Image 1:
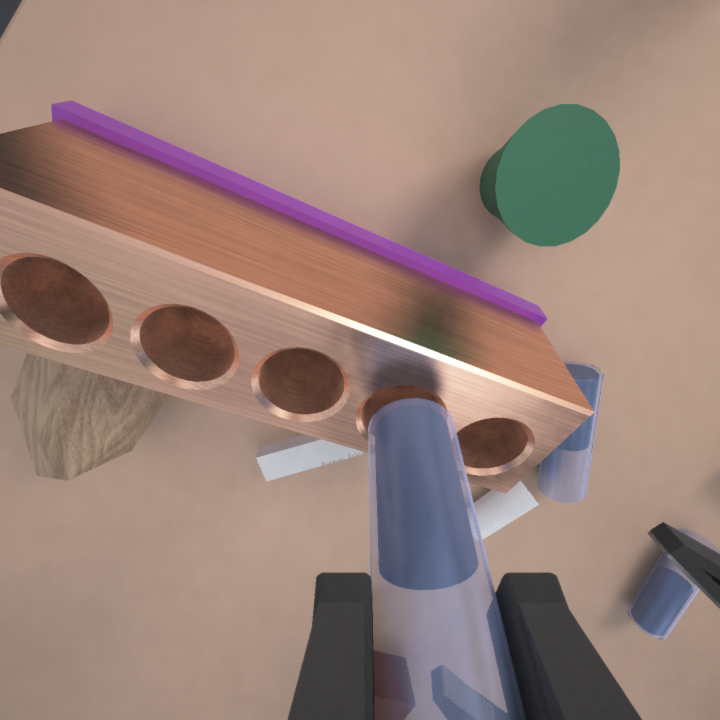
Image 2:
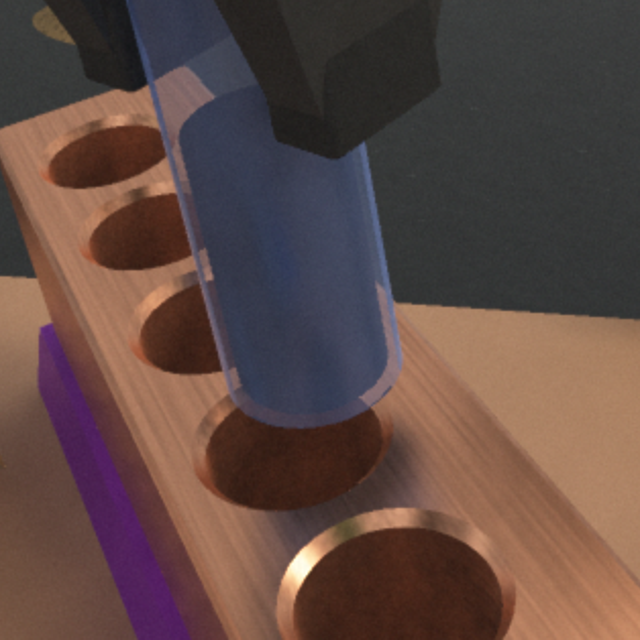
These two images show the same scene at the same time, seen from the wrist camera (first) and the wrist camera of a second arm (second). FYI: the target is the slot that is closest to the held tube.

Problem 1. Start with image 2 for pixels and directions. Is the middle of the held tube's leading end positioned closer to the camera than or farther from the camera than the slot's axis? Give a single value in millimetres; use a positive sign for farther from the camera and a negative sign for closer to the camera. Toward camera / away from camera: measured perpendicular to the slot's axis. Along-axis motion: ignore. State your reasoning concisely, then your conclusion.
Image 2: tip at [315, 373], slot at [291, 435]
Image 1: tip at [410, 427], slot at [401, 419]
Let g be the gap along the axis, d the offset away from image 2's camera, and s the offset to the right in image 2
s ≈ 4.9 mm
In image 2 it looks 7.0 mm out along the axis: 0.75 g + 0.66 d - 0.01 s = 7.0
In image 1 it looks 2.2 mm out along the axis: 0.71 g - 0.5 d - 0.49 s = 2.2
Solving: g = 7.8 mm, d = 1.8 mm
Answer: 1.8

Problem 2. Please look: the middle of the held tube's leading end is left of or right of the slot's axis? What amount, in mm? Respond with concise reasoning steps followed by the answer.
Tip at [315, 373], slot at [291, 435]
Gap along the axis ≈ 7.8 mm
Pushed straight in, it lands at [325, 418]
Its miss has a component of 37.1 px right
Scale that way ≈ 7.58 px/mm
Offset = 37.1 / 7.58 = 4.9 mm
Answer: right, 4.9 mm
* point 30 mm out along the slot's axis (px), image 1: [411, 511]
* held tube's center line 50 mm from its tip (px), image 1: [436, 636]
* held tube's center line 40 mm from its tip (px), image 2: [257, 106]
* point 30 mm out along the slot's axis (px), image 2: [247, 250]
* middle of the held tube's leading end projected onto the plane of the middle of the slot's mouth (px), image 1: [408, 407]

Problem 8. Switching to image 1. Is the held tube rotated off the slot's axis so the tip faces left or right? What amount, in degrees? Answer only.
0°
